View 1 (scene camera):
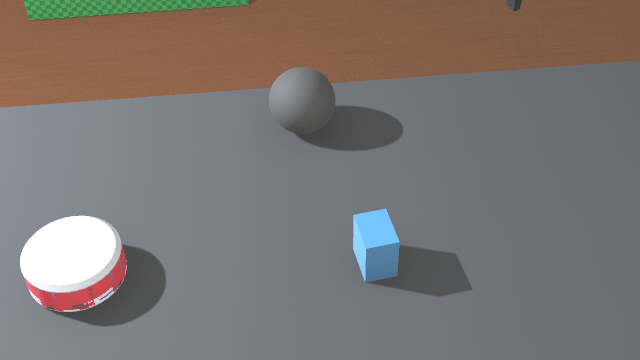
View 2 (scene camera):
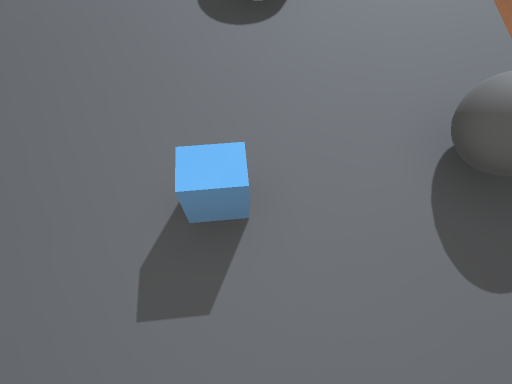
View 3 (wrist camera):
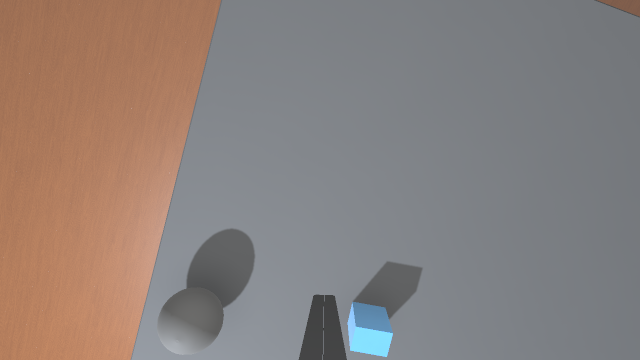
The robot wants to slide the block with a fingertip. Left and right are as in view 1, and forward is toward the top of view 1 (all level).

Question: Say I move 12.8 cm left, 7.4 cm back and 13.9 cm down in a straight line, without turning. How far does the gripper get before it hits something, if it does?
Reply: All the way
